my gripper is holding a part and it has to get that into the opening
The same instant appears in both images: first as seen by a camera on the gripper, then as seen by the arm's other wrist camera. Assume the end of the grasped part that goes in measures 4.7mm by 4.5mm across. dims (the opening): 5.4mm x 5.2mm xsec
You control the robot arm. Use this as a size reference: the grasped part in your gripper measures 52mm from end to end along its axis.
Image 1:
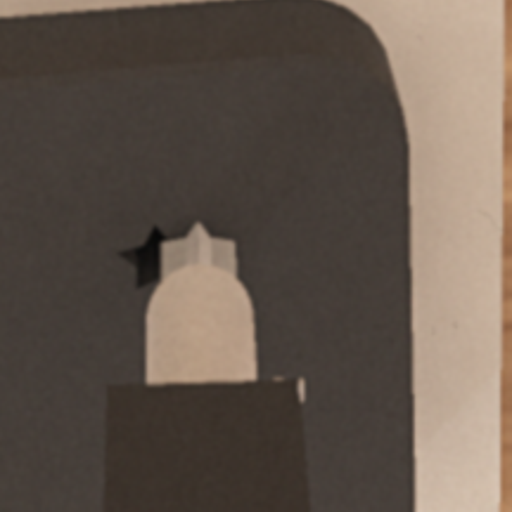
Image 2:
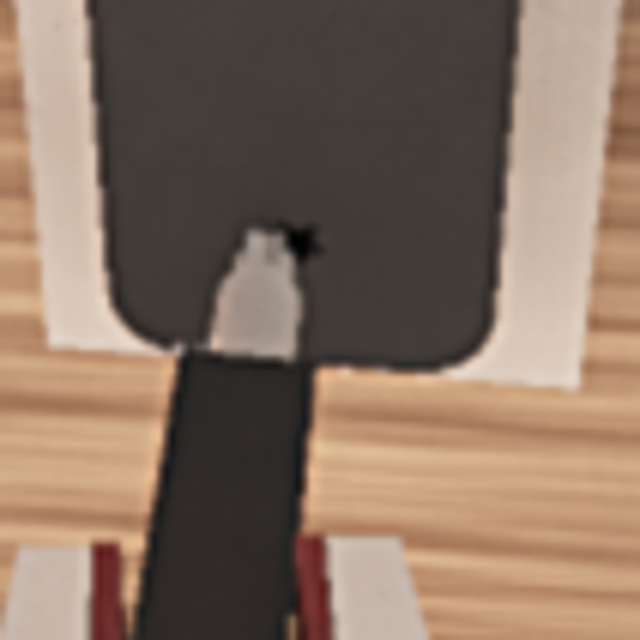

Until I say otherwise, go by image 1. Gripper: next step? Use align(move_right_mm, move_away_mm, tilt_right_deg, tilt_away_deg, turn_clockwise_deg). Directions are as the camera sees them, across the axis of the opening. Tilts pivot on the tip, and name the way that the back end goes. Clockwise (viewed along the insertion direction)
align(-2.6, 0.6, 2, -2, -4)
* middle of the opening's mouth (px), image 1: (158, 259)
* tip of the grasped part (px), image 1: (198, 250)
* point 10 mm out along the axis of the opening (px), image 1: (164, 350)
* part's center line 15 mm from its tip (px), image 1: (202, 397)
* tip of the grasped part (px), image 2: (266, 248)
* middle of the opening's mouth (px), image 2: (297, 243)
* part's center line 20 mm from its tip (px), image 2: (245, 406)
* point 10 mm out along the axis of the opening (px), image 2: (283, 321)
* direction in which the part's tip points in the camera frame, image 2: [0.12, -0.60, 0.79]
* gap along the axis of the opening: 0.3 mm
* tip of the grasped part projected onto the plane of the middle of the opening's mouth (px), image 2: (266, 246)
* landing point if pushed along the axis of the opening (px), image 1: (197, 248)

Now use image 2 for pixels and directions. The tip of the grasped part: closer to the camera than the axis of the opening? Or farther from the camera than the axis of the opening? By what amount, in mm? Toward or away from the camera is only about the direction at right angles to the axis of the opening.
0.9 mm farther

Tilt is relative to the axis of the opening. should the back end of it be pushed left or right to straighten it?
left

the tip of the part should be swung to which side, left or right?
right
